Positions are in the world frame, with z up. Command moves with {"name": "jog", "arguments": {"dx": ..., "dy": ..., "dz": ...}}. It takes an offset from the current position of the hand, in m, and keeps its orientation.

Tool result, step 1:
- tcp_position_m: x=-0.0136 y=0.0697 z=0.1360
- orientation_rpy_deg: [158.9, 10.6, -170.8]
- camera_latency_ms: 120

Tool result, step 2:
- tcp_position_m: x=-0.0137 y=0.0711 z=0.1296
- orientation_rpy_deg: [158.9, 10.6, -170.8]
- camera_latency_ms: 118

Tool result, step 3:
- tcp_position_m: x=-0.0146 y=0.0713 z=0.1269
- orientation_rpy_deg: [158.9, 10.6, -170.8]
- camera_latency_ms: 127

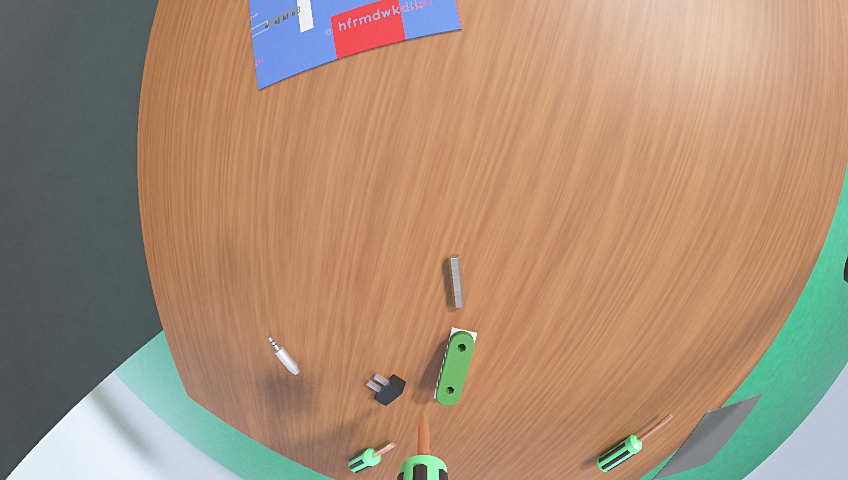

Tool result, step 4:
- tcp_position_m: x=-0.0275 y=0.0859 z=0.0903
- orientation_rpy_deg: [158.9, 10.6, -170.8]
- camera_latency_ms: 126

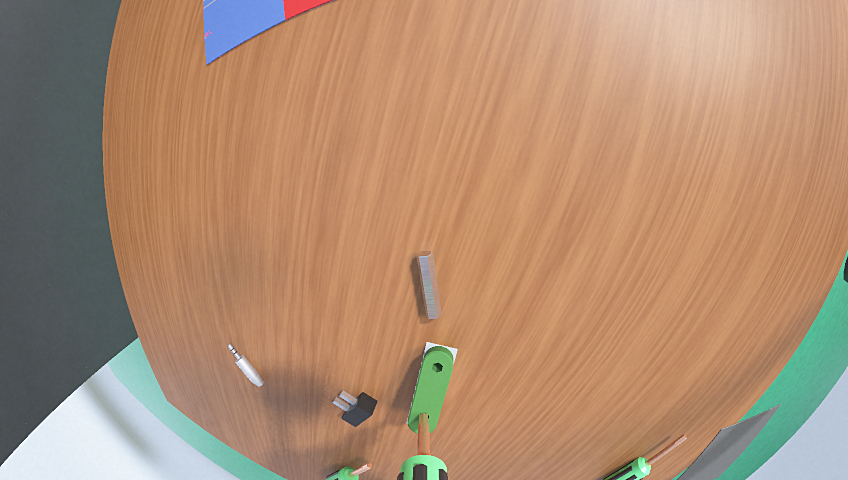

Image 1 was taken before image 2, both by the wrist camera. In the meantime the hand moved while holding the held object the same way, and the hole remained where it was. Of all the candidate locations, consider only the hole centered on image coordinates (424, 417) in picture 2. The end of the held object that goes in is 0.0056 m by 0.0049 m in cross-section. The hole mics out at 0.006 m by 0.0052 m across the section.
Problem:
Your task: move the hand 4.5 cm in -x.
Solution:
{"name": "jog", "arguments": {"dx": -0.0450, "dy": 0.0000, "dz": 0.0000}}
